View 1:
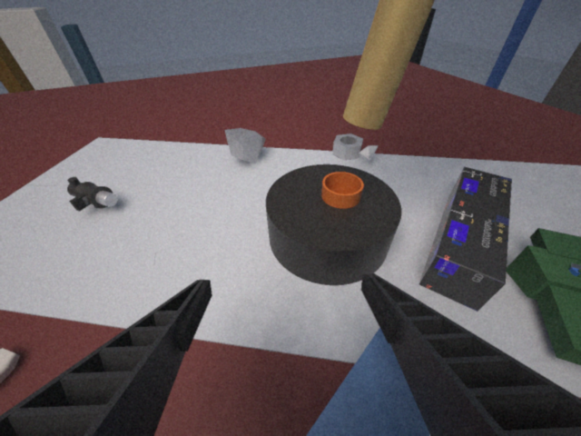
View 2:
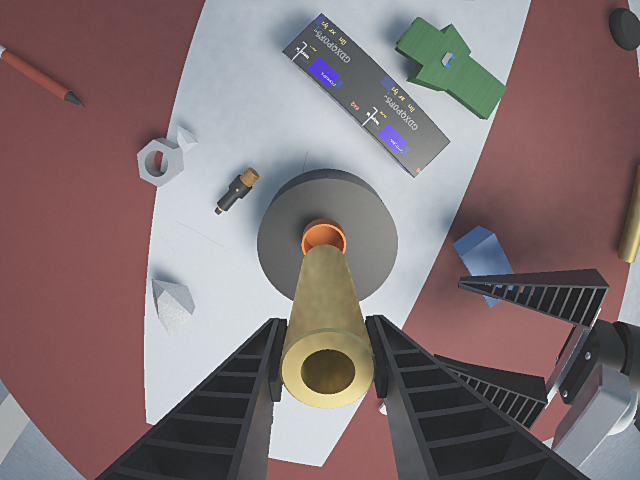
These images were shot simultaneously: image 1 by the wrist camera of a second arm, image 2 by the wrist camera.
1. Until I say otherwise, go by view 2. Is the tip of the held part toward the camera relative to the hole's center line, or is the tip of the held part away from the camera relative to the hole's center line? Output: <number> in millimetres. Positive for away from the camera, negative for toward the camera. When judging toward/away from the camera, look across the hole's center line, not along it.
-6
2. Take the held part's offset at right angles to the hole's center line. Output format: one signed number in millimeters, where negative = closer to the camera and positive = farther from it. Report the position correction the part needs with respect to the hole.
6
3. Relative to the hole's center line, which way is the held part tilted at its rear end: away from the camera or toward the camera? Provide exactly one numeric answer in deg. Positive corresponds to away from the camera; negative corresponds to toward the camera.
-11
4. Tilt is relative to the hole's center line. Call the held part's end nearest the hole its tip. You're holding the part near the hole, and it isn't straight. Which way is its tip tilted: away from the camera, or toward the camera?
away
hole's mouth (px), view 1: x=342, y=183
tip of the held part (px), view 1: x=362, y=120
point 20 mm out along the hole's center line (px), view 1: x=346, y=158
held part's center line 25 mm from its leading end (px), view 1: x=378, y=75
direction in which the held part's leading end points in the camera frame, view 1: [-0.18, 0.74, 0.64]
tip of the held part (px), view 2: x=324, y=266
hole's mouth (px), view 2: x=323, y=245
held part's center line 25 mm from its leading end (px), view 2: x=325, y=280
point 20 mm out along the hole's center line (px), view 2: x=324, y=257
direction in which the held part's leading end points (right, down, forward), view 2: [-0.03, -0.17, 0.98]
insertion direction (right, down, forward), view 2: [-0.03, -0.37, 0.93]
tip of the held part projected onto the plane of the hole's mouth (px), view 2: x=323, y=236
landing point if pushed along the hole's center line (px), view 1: x=351, y=181
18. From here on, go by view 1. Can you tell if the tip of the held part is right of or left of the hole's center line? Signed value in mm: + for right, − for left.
6
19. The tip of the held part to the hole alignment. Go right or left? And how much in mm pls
left, 6 mm
